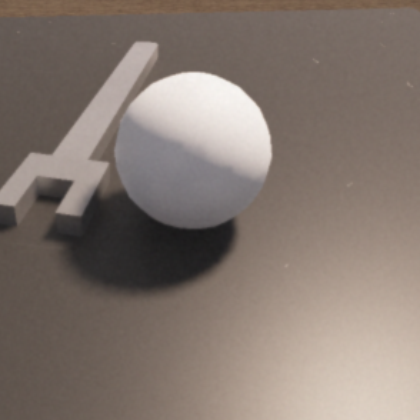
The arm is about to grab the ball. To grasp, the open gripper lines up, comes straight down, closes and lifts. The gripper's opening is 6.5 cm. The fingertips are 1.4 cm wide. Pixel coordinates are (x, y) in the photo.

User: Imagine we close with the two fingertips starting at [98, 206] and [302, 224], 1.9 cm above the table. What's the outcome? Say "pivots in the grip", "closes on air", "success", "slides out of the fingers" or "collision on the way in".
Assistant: slides out of the fingers
